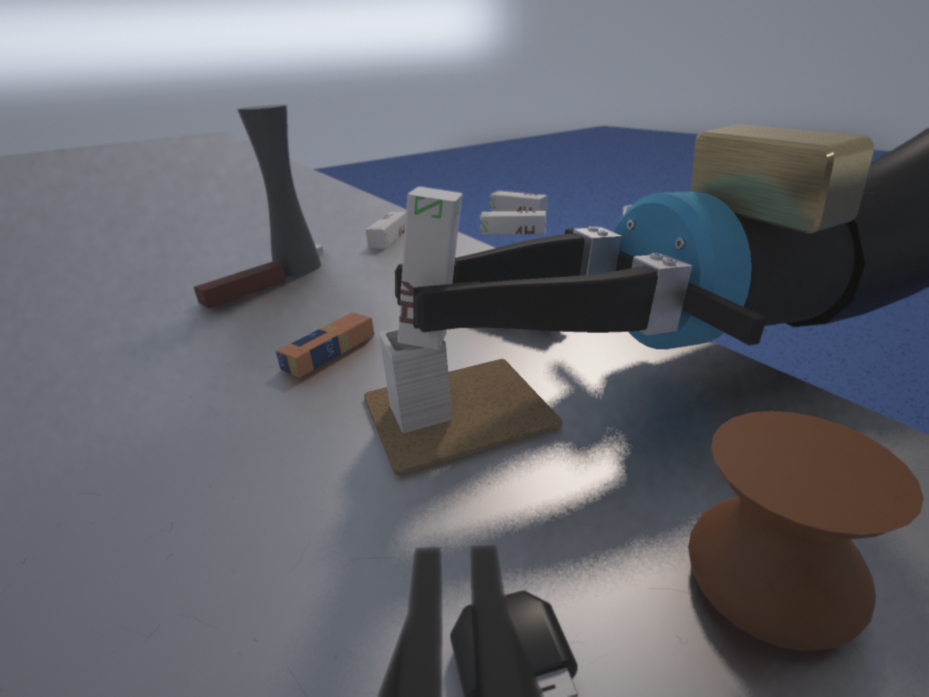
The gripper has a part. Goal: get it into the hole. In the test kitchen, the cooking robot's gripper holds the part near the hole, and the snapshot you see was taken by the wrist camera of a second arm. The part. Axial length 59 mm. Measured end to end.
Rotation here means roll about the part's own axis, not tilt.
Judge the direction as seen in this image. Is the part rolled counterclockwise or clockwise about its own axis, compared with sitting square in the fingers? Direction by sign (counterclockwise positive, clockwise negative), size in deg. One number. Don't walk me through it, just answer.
-30
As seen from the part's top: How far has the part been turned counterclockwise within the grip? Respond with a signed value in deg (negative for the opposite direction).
-30
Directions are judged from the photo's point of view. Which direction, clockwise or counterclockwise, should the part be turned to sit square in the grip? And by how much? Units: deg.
counterclockwise, 30°
